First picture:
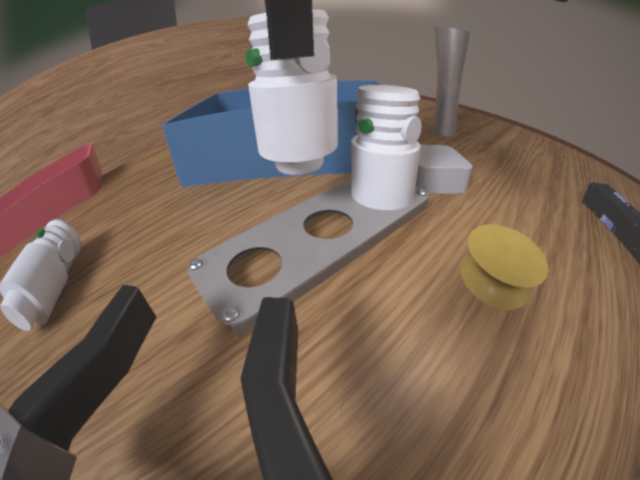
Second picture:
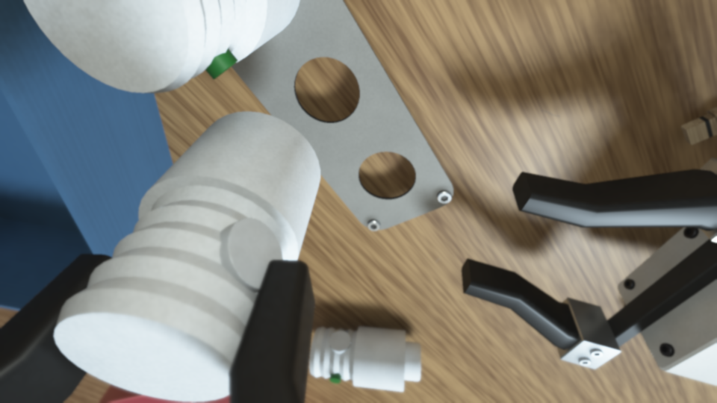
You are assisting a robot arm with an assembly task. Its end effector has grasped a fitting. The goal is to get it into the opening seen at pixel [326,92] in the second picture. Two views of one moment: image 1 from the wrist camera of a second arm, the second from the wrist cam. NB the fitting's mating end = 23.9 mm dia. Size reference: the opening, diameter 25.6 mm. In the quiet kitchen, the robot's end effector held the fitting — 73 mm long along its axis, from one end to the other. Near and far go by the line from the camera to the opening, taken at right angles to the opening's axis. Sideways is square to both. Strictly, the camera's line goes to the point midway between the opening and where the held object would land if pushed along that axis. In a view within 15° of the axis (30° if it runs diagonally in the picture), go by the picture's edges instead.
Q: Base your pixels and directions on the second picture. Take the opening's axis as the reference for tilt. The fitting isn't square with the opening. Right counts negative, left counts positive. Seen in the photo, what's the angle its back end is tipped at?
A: -2.4°
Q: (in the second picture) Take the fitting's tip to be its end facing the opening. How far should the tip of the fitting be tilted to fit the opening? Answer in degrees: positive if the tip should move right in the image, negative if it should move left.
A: +2.4°
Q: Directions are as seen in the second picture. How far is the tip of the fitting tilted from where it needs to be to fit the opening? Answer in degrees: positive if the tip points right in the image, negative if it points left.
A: -2.4°
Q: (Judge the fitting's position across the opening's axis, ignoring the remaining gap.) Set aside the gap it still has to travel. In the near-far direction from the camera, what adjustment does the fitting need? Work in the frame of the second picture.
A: Move it nearer the camera.
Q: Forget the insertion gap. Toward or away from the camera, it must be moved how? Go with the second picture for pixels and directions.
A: Toward the camera
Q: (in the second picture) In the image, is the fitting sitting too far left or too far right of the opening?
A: Left
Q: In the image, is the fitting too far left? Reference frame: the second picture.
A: Yes
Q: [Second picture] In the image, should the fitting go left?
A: No
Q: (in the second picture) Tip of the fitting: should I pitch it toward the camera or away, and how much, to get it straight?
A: Toward, 2.0°
